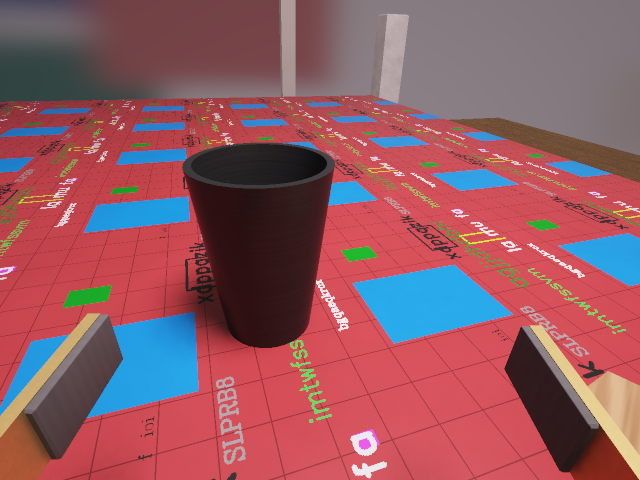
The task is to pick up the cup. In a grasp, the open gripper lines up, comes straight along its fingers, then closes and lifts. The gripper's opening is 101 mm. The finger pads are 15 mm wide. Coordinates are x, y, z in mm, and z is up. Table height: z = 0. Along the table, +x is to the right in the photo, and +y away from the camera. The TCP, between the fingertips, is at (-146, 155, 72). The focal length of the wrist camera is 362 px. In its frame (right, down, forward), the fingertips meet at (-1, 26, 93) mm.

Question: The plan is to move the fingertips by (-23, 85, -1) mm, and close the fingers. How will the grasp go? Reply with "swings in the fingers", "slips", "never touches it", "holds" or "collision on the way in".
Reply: holds

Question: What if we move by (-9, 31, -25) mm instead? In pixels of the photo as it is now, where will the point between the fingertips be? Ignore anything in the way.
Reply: (290, 328)

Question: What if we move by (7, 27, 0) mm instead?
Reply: (337, 280)

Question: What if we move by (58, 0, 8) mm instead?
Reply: (548, 322)

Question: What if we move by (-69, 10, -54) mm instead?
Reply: (117, 429)
